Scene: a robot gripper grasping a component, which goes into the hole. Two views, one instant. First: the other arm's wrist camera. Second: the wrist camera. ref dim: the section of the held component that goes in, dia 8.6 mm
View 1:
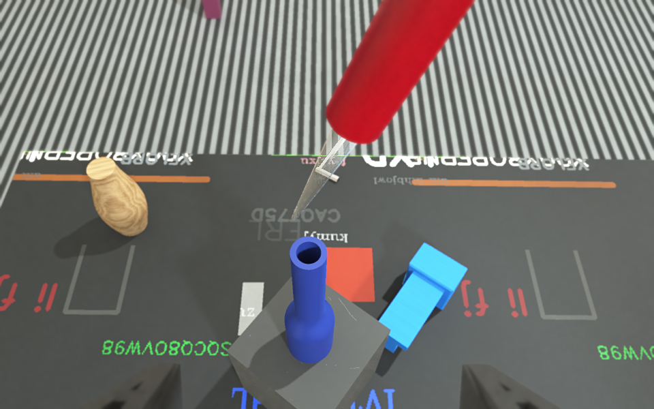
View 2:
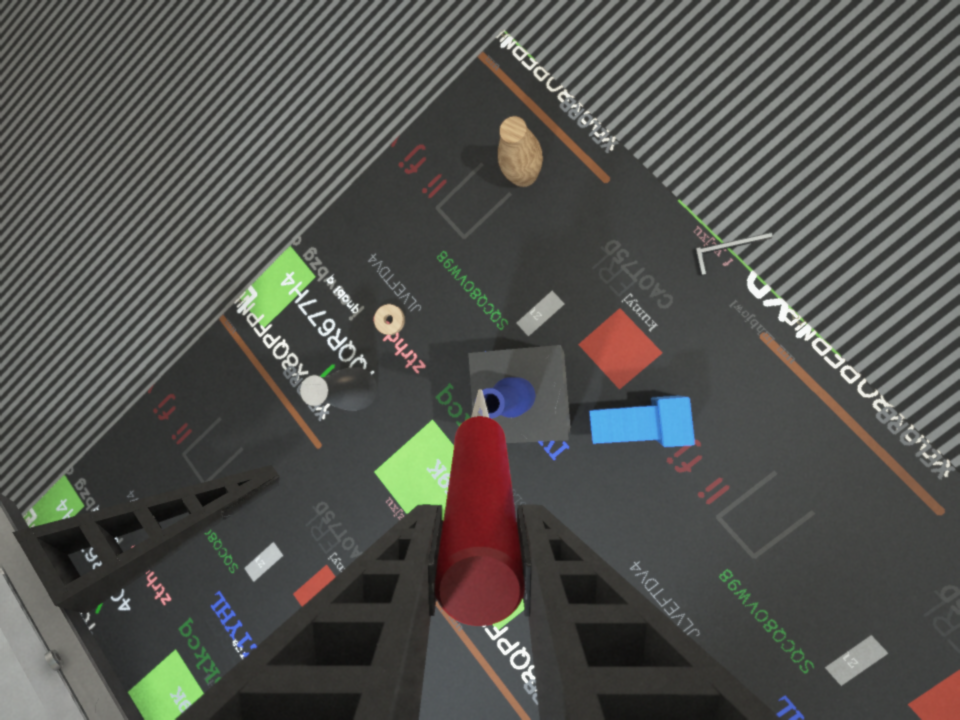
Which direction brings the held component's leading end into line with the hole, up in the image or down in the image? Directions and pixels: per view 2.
down

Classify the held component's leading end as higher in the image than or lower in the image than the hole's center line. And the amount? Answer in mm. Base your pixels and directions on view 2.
higher, 5.8 mm

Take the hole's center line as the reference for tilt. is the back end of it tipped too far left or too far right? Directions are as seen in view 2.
right

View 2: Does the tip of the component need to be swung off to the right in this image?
Yes.

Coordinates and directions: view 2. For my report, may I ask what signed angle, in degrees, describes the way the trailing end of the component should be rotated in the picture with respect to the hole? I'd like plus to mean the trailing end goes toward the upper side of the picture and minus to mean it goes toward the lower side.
+15°

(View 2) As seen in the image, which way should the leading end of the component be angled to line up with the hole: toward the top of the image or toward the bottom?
bottom
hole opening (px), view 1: (308, 252)
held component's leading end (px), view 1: (294, 218)
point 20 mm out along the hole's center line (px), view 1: (308, 224)
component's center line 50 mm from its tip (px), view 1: (351, 124)
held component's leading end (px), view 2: (480, 391)
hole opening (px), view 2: (489, 403)
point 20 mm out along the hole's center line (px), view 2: (480, 405)
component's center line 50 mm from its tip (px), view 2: (480, 437)
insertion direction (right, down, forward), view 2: [0.20, 0.04, 0.98]
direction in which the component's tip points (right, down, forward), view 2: [0.00, -0.22, 0.98]
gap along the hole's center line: 18.1 mm
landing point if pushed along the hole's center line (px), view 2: (488, 390)
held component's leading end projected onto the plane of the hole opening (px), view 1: (295, 244)

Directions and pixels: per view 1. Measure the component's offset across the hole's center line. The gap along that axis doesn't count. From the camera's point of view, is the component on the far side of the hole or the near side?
The far side

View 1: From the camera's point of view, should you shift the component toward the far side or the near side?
The near side
